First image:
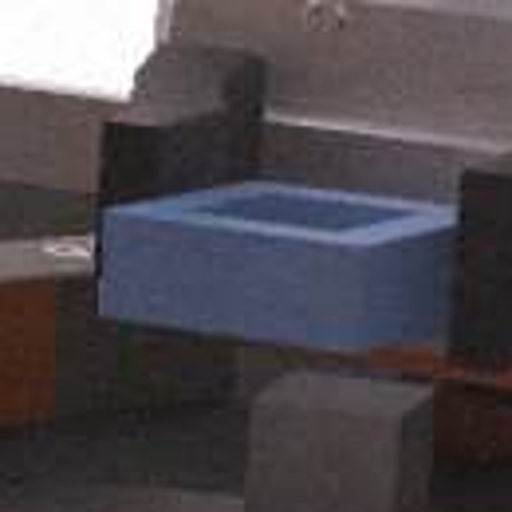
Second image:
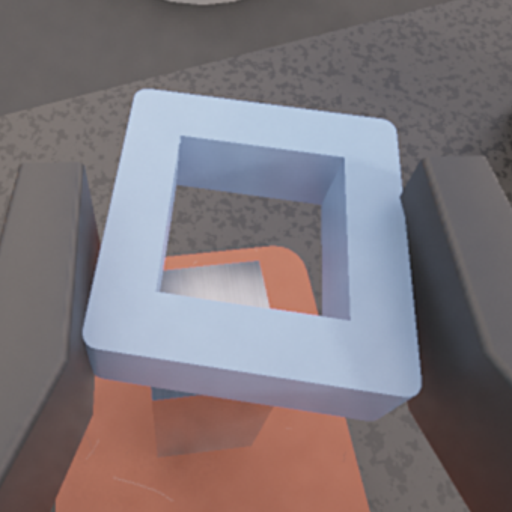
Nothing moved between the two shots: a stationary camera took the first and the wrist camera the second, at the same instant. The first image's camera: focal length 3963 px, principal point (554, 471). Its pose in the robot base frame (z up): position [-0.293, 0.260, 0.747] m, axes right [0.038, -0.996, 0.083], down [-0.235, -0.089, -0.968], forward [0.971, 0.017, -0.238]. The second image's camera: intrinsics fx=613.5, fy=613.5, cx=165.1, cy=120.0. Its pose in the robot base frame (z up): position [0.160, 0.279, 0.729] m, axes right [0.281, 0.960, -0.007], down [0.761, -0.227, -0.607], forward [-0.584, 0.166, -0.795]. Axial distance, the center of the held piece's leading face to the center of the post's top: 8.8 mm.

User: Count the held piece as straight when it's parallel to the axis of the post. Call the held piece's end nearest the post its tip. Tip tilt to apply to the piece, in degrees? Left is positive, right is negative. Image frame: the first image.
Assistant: +2°
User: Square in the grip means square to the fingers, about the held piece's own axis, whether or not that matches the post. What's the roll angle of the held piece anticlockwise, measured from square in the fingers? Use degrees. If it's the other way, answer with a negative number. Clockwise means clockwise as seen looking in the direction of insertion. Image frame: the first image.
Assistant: -9
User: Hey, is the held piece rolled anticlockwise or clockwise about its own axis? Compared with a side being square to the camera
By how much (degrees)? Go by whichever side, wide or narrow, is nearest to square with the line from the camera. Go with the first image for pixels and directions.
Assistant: 30° clockwise
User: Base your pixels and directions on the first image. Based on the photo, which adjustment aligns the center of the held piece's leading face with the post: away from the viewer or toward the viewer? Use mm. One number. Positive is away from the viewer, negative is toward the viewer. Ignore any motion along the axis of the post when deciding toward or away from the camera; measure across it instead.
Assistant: 3.1
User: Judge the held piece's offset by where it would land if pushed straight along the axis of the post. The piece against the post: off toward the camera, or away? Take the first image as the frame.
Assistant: toward the camera
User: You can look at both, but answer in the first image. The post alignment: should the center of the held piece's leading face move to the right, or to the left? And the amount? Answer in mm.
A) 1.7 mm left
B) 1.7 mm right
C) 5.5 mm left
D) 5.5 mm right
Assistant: D
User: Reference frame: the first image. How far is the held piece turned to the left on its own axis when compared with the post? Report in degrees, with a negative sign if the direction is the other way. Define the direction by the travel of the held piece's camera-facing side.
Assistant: 14
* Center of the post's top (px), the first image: (345, 393)
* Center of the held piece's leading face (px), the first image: (300, 317)
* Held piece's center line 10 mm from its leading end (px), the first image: (304, 227)
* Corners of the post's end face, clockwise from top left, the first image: (251, 398), (294, 369), (437, 388), (399, 418)
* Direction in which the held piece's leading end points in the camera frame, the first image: [-0.05, 0.98, 0.21]
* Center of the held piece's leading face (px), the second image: (243, 262)
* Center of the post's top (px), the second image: (209, 325)
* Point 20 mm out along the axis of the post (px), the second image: (218, 261)
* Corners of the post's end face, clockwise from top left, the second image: (140, 272), (259, 260), (285, 385), (151, 400)
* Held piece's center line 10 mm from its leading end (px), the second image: (255, 226)
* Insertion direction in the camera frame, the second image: [0.01, 0.61, 0.79]
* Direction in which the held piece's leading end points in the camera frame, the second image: [-0.03, 0.59, 0.81]
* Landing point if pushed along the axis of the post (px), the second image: (237, 289)
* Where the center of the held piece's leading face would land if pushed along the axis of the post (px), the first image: (295, 396)
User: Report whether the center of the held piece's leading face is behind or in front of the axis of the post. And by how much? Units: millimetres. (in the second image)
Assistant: 5.7 mm behind
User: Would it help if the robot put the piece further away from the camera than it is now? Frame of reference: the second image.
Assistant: No
